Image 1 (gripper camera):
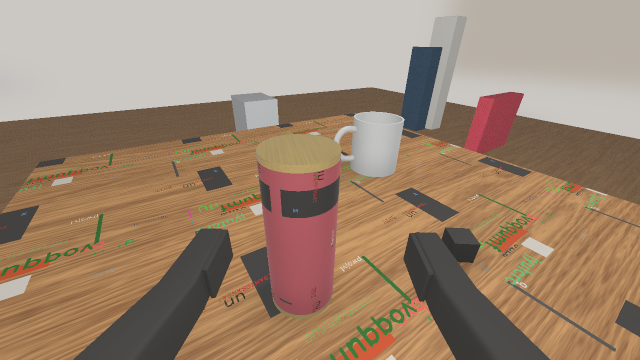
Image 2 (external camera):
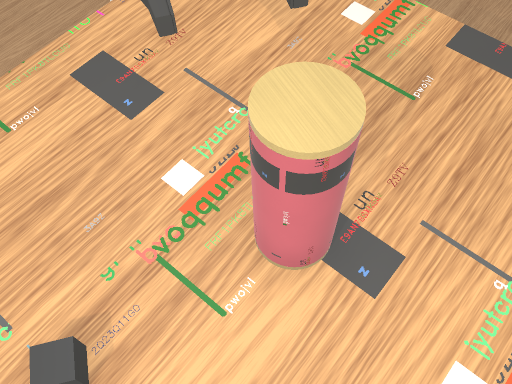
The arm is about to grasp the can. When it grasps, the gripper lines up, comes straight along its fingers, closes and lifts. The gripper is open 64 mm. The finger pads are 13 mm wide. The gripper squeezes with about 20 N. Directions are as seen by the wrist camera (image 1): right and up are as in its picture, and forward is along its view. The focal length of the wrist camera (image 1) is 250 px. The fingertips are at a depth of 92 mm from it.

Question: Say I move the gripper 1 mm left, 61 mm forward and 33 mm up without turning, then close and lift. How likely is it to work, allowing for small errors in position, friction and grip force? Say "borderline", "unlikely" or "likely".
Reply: unlikely
